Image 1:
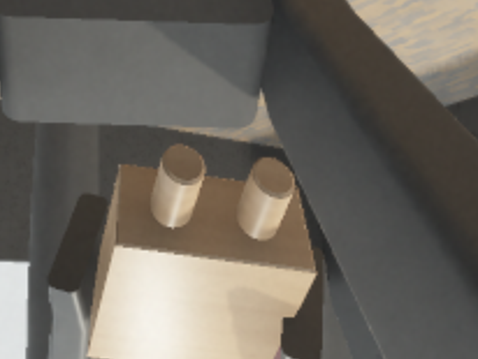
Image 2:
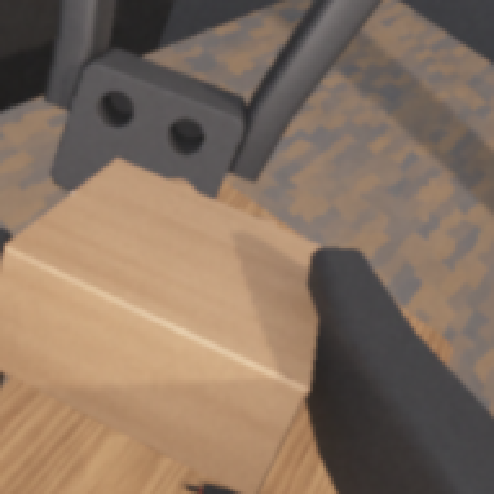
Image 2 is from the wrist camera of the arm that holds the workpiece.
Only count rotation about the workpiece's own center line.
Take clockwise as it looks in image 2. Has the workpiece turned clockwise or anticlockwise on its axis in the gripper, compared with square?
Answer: Clockwise
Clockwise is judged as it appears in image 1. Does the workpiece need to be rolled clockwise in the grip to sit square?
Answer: Yes
